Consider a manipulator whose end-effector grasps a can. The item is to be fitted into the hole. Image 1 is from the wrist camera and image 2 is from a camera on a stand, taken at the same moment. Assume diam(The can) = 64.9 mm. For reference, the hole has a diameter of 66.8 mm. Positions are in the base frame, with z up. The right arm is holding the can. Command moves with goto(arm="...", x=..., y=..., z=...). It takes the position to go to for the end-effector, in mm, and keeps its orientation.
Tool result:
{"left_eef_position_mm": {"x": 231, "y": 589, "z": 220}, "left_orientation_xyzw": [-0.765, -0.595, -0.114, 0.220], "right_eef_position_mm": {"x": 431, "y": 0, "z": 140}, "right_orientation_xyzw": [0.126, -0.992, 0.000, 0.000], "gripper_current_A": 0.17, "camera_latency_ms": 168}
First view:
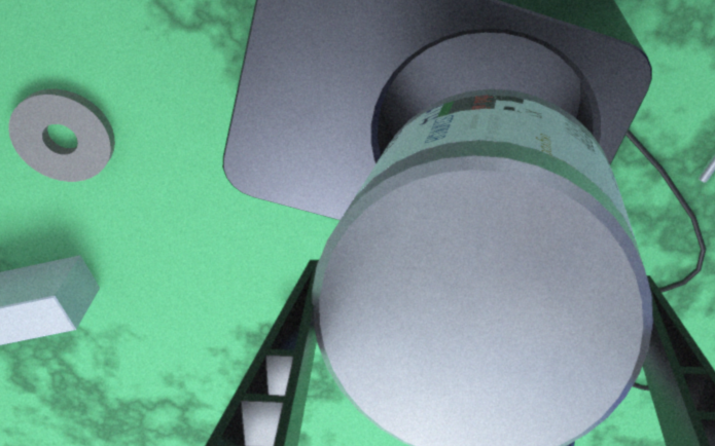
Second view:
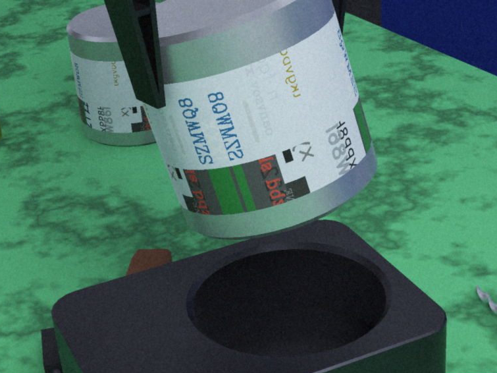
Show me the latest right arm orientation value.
[0.126, -0.992, 0.000, 0.000]
